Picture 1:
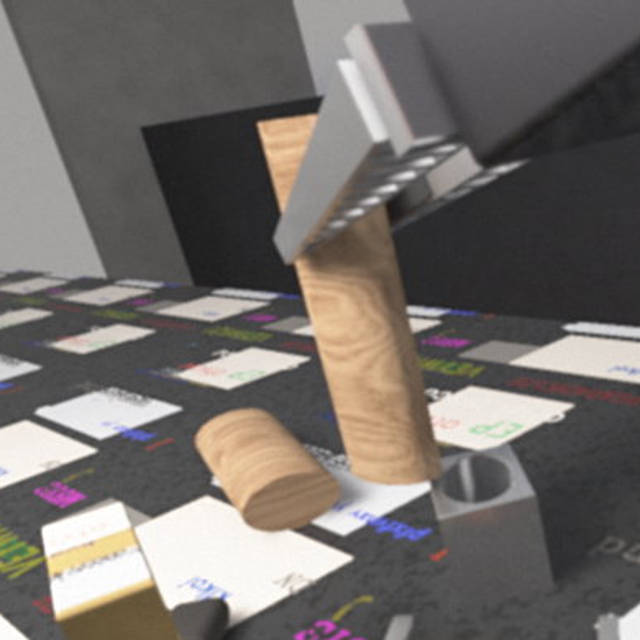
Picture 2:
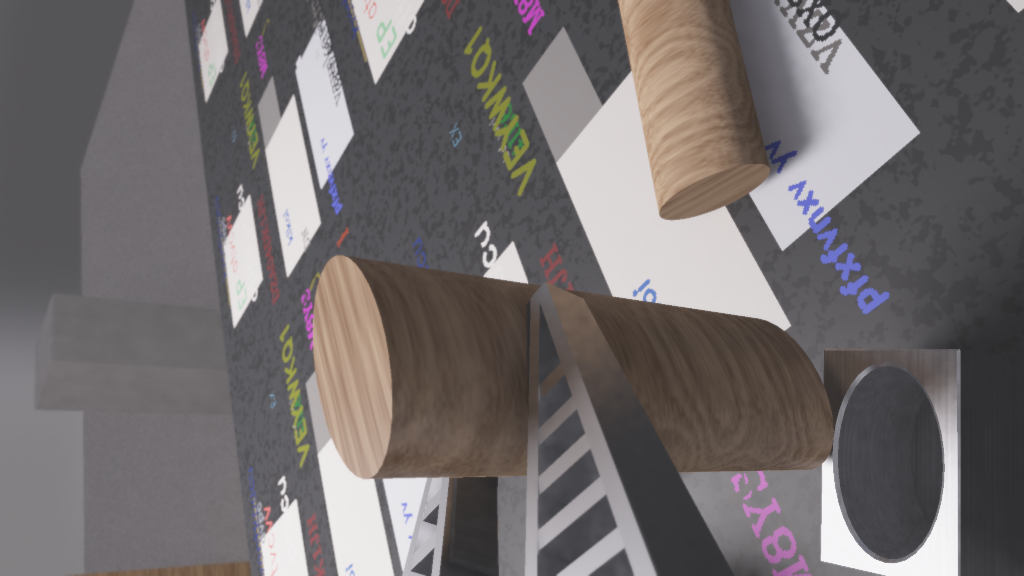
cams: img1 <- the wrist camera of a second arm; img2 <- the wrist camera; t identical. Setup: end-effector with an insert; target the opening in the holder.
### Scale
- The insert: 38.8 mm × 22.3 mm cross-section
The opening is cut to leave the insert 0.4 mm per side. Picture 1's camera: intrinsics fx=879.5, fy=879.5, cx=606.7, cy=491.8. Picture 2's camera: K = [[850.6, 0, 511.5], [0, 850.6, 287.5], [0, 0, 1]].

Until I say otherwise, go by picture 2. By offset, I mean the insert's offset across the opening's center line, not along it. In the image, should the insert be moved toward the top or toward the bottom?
Bottom

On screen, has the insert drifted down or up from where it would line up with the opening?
Up

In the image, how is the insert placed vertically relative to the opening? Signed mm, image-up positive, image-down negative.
+14.4 mm

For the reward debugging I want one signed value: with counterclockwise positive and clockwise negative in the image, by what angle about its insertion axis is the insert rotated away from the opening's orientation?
36°

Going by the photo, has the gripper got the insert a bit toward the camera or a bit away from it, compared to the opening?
A bit away from the camera, 23.7 mm.

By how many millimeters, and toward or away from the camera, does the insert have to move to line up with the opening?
23.7 mm toward the camera.

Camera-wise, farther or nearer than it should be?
Farther
